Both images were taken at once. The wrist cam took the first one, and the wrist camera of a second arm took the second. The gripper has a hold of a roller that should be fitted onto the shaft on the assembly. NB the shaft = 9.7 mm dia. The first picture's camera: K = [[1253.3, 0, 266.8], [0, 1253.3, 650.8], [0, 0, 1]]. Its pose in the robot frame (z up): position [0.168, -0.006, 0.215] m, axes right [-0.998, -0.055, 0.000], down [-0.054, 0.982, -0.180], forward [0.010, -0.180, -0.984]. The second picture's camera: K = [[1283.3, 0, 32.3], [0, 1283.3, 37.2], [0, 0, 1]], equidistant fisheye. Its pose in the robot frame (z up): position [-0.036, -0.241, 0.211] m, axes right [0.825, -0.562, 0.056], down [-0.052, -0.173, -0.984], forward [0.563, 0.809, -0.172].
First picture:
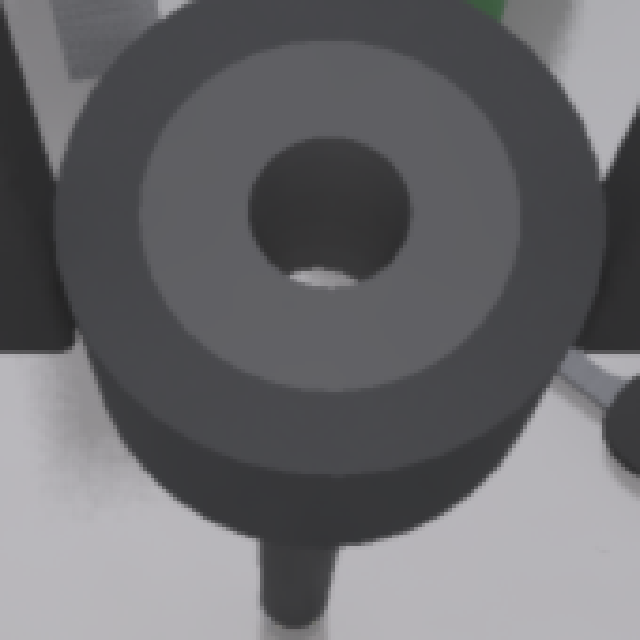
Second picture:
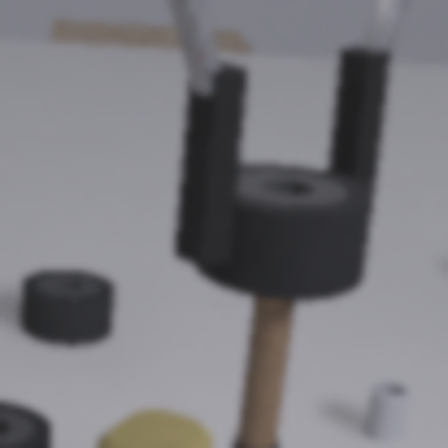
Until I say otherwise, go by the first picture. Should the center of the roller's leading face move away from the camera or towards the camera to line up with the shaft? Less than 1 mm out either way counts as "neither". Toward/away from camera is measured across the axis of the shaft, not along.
neither
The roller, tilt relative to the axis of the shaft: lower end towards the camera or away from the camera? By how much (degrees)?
0°
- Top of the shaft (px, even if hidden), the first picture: x=315, y=362
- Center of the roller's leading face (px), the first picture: x=318, y=332
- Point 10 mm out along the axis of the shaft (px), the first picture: x=320, y=313
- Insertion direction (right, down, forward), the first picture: [0.00, 0.18, 0.98]
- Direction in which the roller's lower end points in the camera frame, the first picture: [0.00, 0.18, 0.98]
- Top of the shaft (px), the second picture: x=274, y=297
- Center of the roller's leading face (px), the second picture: x=277, y=271
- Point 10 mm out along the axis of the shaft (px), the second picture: x=279, y=256
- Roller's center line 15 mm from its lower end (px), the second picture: x=285, y=208
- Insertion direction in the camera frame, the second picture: [-0.06, 0.98, 0.17]
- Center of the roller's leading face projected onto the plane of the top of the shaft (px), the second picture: x=274, y=297
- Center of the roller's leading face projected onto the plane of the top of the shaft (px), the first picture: x=315, y=362
